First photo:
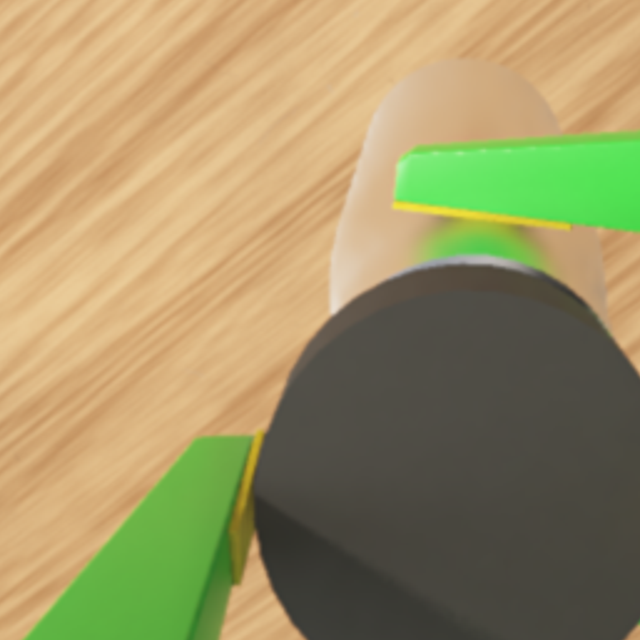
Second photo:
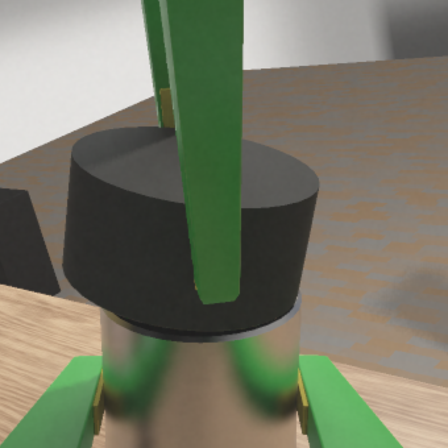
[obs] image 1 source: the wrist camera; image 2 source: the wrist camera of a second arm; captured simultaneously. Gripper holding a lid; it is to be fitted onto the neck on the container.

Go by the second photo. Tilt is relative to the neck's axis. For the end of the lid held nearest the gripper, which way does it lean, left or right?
right
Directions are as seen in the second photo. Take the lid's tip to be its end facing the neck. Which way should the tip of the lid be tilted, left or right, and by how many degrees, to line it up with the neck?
Right, 8 degrees
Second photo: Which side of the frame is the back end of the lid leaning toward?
Right
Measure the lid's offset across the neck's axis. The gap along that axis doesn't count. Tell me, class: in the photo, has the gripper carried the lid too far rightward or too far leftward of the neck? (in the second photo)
It has carried it too far leftward.
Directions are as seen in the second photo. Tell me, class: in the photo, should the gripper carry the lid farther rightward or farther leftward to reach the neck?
It should carry it farther rightward.
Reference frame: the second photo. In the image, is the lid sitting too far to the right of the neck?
No
